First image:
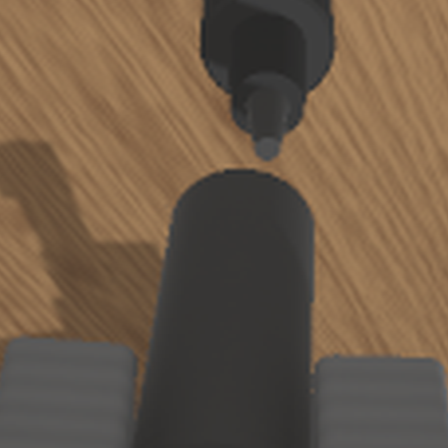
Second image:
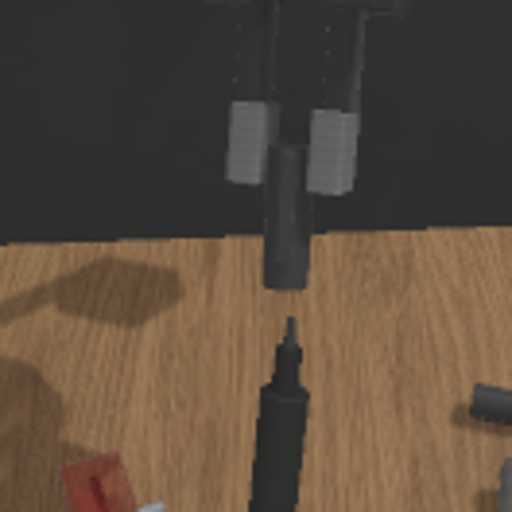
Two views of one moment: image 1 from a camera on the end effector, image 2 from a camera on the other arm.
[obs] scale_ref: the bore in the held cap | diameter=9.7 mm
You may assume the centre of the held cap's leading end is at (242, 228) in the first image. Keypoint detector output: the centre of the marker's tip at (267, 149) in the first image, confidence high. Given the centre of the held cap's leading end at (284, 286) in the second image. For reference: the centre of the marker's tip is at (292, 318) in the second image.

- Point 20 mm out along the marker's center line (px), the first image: (267, 264)
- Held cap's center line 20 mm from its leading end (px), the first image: (230, 355)
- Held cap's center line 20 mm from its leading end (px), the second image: (288, 215)
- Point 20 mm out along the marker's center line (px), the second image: (298, 249)
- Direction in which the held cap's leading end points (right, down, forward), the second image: [-0.04, 0.99, 0.16]
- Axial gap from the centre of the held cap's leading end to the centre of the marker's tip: 9.7 mm
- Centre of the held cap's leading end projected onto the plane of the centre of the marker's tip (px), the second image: (281, 319)
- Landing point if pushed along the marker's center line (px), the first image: (243, 175)
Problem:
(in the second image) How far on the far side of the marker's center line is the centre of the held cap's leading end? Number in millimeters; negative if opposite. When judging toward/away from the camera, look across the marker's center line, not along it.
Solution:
-2.3
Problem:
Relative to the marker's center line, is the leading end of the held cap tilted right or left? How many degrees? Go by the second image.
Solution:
Right, 2°
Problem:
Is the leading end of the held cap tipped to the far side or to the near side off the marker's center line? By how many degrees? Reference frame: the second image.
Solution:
Near side, 1°
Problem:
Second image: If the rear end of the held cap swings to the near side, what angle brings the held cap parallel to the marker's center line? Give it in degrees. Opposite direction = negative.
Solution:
1
